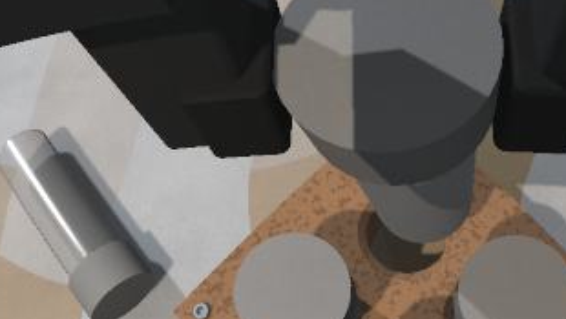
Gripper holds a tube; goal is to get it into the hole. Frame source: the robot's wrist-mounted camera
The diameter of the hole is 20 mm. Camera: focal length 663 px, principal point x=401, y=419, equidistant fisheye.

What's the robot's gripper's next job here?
Tilt the tube's rear end 4.1° right and 4.5° up in the image, pivoting on its bottom. Move the tube 3.3 mm left and 2.1 mm up in the image. Then slide it straight in.
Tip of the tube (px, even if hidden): x=423, y=196
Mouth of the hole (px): x=407, y=231
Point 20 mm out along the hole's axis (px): x=406, y=207
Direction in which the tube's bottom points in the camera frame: [0.09, -0.11, 0.99]

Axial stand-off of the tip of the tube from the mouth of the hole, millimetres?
Hard to tell from nearly end-on: probably 23 to 40 mm. A look from the side would settle it.
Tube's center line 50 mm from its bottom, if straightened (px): x=430, y=72
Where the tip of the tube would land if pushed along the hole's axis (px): x=421, y=239
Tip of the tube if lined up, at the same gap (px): x=406, y=186
